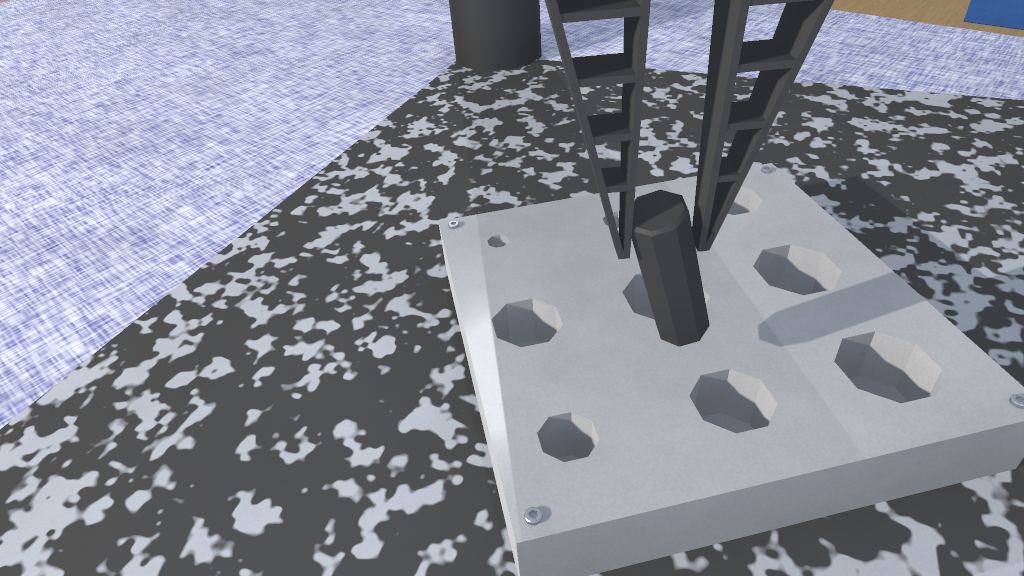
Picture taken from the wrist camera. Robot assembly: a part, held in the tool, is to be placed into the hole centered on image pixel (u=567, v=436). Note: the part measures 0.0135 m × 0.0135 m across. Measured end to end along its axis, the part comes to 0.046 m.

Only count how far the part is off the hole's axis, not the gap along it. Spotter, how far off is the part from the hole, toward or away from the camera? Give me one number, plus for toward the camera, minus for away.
-27.9 mm
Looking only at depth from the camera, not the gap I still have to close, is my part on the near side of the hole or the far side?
It's on the far side.
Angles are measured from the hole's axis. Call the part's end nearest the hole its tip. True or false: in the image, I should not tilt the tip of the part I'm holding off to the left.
False
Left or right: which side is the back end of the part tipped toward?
Left
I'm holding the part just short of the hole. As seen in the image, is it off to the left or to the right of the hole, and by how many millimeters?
To the right, 28.8 mm
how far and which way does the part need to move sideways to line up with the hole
28.8 mm left
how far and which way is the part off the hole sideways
28.8 mm right
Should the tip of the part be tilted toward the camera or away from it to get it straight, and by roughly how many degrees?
Toward the camera, 13°
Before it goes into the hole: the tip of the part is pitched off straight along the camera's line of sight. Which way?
Away from the lens
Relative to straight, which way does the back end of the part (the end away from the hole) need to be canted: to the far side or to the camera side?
Far side
